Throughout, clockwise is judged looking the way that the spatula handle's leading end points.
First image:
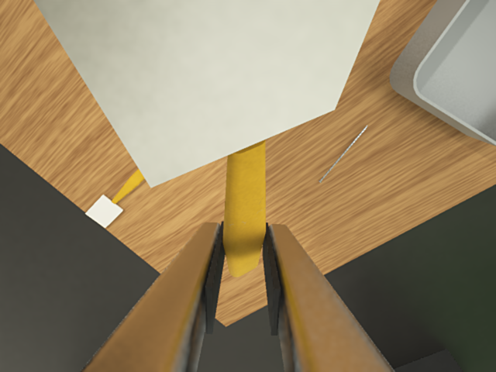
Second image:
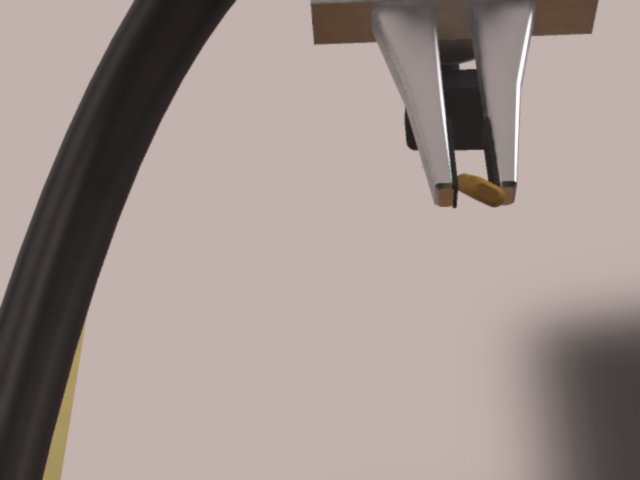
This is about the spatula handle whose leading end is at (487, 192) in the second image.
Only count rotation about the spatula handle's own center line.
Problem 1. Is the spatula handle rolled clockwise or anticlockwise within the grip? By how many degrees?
Anticlockwise, 29.6°
